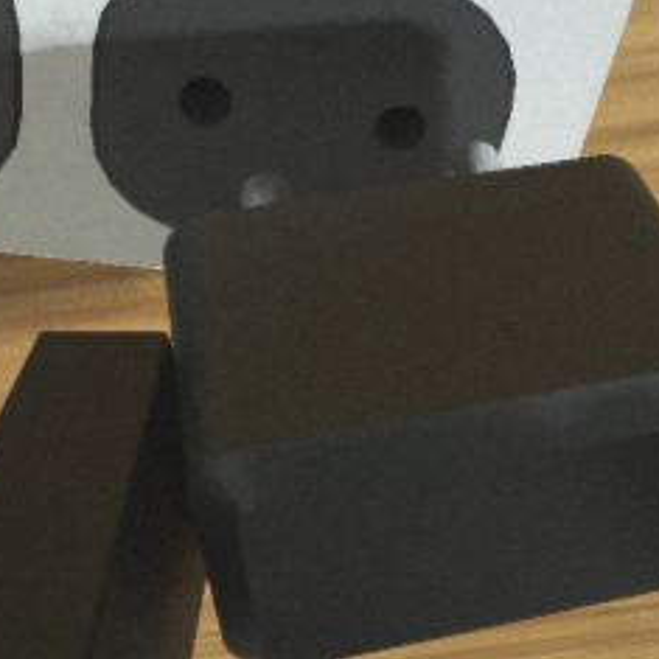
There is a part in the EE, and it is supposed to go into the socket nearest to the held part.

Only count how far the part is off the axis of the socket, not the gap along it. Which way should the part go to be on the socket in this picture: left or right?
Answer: left
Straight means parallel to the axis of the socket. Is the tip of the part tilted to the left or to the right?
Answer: The tip is tilted to the left.
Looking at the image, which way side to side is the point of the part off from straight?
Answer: Left
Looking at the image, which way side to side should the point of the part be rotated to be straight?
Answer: Right
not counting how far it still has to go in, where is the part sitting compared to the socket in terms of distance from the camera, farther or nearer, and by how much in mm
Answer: nearer, 1.5 mm
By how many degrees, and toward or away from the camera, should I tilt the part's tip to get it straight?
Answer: 4 degrees, toward the camera.
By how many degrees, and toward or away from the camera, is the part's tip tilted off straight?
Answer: 4 degrees, away from the camera.
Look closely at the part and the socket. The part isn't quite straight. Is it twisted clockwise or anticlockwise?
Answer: anticlockwise
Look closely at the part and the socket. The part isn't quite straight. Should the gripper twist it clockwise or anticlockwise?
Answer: clockwise
